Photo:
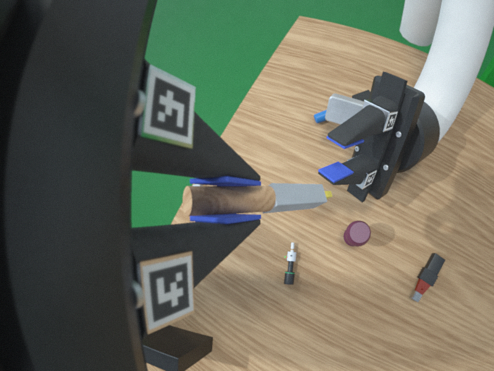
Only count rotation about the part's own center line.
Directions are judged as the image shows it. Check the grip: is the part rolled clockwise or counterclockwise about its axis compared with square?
Counterclockwise
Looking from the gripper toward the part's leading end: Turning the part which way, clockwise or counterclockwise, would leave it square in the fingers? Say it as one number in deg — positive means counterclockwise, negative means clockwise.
-19
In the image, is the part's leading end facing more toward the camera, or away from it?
Away
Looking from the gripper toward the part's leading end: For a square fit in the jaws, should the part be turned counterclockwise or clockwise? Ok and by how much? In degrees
Clockwise, 19°
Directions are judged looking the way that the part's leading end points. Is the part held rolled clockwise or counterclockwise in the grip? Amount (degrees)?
Counterclockwise, 19°
